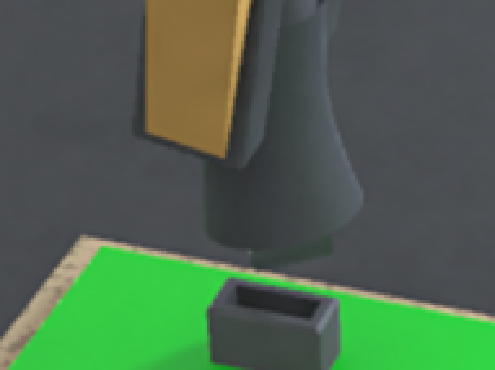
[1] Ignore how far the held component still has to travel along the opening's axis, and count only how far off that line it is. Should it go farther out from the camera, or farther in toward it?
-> Farther in toward the camera, 2 mm.
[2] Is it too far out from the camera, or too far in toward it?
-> Too far out from the camera, 2 mm.
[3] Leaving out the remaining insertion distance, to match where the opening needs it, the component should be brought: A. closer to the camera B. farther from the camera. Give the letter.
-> A
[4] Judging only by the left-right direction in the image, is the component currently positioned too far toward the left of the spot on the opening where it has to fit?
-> No
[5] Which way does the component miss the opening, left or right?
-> right
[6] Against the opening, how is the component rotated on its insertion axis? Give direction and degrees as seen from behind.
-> Anticlockwise 31°
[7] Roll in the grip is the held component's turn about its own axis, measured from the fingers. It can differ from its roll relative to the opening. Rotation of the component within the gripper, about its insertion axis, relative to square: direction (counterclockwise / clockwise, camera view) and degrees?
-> counterclockwise, 31°
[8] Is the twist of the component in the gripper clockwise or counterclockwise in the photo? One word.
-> counterclockwise
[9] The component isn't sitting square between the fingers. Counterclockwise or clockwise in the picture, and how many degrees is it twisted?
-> Counterclockwise, 31°
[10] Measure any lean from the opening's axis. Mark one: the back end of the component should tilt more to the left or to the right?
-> right
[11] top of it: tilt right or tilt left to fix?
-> right
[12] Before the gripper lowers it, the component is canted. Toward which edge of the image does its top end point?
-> Left
